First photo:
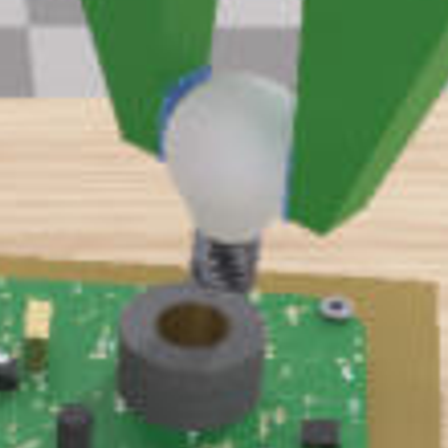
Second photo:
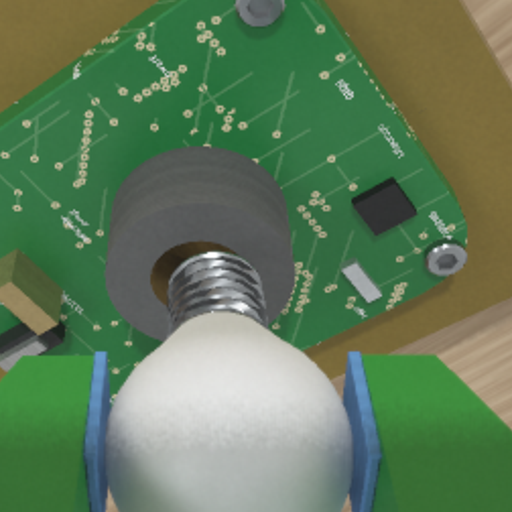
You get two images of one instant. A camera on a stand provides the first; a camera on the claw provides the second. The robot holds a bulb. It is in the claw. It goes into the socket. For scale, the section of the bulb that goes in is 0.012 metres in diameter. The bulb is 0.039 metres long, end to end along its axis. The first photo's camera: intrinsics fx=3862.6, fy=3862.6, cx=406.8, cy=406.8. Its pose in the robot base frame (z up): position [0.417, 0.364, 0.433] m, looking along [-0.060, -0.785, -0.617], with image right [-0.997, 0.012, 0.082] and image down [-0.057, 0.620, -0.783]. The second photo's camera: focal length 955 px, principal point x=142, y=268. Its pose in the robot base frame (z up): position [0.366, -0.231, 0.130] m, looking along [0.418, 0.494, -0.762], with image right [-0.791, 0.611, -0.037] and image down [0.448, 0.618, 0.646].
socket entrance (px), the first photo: x=192, y=325
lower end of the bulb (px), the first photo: x=222, y=280
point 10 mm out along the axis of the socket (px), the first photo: x=195, y=278
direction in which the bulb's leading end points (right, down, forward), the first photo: [-0.14, 0.80, 0.59]
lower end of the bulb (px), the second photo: x=214, y=287
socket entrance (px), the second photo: x=199, y=279
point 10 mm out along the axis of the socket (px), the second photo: x=200, y=331
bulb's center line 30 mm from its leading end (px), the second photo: x=229, y=474
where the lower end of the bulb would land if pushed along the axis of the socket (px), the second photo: x=213, y=249
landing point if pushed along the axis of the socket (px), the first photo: x=219, y=315

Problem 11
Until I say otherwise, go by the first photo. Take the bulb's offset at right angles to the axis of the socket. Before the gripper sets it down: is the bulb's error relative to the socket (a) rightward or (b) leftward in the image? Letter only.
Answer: a

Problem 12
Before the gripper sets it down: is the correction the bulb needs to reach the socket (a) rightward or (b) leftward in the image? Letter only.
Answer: b

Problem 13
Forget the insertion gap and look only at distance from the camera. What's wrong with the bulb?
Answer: Too far from the camera.

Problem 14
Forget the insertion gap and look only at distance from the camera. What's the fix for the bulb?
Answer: Move it toward the camera.

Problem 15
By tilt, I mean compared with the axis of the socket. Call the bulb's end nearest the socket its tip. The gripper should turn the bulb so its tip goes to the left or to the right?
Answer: So the tip goes to the right.

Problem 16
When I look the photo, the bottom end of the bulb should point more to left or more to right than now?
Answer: right

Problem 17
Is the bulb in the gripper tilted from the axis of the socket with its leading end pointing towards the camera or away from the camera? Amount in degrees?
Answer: towards, 2°

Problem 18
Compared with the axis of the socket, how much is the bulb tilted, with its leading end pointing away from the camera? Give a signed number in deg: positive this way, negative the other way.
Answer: -2

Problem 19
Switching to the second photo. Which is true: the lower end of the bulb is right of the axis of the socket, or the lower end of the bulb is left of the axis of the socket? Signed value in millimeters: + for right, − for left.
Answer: 1.9

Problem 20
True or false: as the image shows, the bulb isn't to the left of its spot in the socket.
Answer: True
